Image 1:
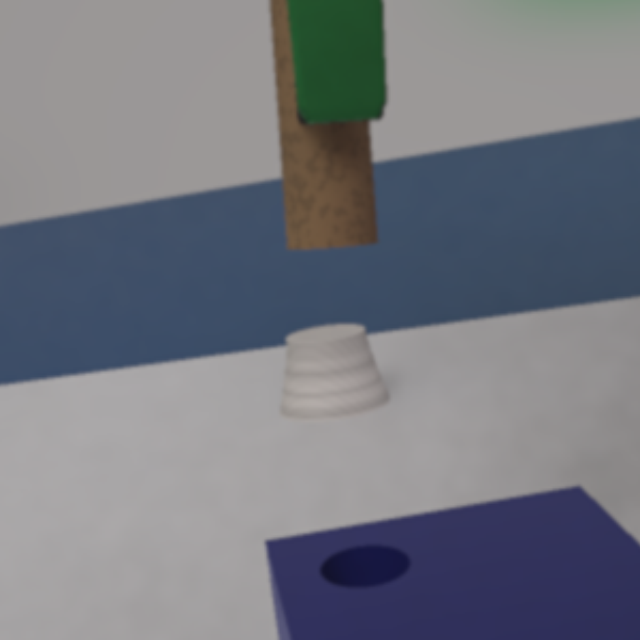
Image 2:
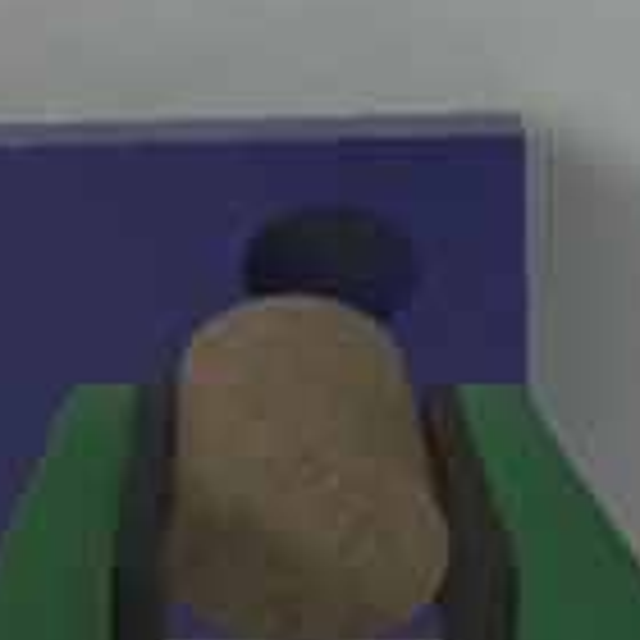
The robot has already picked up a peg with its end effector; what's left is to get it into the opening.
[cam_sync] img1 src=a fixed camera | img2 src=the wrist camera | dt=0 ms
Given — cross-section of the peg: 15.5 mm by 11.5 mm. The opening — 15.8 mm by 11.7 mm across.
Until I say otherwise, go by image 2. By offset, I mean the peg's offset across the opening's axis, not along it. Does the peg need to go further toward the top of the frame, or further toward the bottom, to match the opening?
Further toward the top
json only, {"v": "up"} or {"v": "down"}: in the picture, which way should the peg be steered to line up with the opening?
{"v": "up"}
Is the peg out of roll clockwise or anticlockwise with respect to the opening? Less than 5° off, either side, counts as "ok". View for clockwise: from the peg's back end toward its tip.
ok
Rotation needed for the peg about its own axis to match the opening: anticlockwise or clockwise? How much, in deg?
anticlockwise, 2°
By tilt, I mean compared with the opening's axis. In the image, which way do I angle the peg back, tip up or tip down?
Tip down
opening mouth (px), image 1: [365, 565]
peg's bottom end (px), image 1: [332, 245]
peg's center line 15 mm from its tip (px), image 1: [324, 127]
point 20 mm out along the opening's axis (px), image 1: [345, 415]
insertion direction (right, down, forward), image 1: [0.13, 0.98, 0.12]
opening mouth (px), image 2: [331, 271]
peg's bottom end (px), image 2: [292, 375]
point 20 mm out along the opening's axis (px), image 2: [314, 307]
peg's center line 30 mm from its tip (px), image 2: [303, 510]
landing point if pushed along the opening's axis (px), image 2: [331, 285]
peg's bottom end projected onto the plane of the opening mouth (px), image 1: [374, 564]
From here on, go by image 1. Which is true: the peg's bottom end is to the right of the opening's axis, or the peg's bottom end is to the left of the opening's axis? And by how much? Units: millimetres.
right, 1 mm
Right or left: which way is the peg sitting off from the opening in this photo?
right
